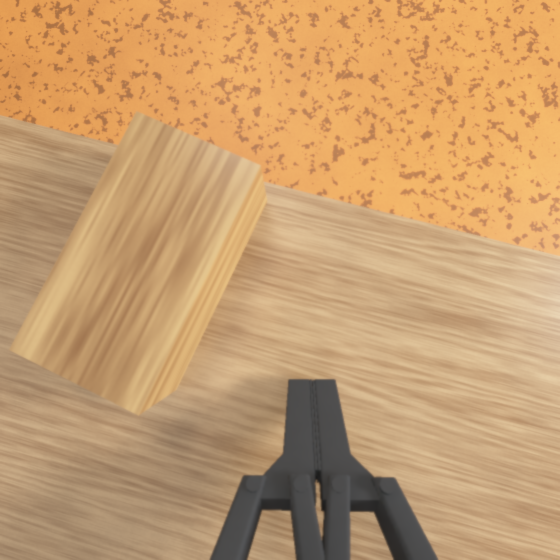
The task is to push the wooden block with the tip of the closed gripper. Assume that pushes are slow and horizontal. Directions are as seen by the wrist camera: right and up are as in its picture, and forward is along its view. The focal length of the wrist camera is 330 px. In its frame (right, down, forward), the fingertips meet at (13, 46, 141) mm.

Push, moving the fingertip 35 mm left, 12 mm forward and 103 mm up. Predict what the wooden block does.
It slides, and turns counterclockwise by about 20° (seen from above).

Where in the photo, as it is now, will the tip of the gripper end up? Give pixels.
(232, 155)

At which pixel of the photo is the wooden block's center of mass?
(158, 263)
